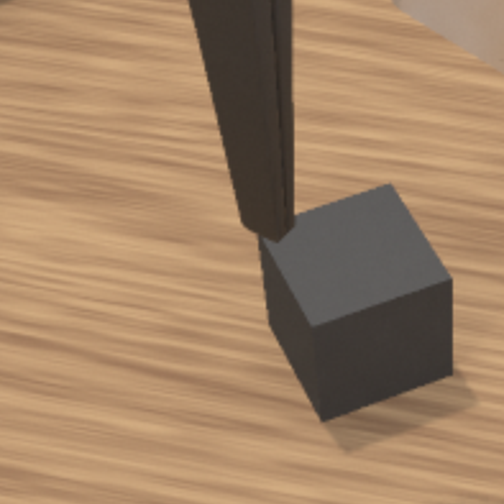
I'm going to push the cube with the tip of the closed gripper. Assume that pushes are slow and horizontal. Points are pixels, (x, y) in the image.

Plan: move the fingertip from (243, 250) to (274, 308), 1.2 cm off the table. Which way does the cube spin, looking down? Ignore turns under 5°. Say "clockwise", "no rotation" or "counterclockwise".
counterclockwise
